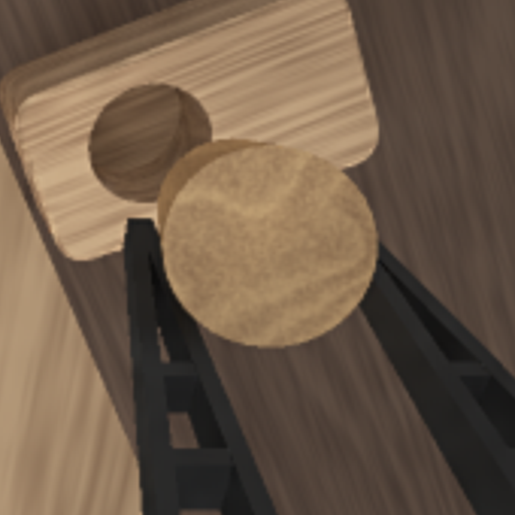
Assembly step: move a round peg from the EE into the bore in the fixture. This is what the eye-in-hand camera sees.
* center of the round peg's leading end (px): (230,209)
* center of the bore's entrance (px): (150,144)
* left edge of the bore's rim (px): (88,144)
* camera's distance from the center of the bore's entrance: 22.4 cm
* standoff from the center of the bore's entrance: 47 mm
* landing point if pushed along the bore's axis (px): (151,128)

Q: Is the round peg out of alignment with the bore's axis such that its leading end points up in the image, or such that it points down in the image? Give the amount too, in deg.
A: down, 14°

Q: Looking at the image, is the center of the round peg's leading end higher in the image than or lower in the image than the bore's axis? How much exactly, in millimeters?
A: higher, 3 mm

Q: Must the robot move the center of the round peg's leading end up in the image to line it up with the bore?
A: no
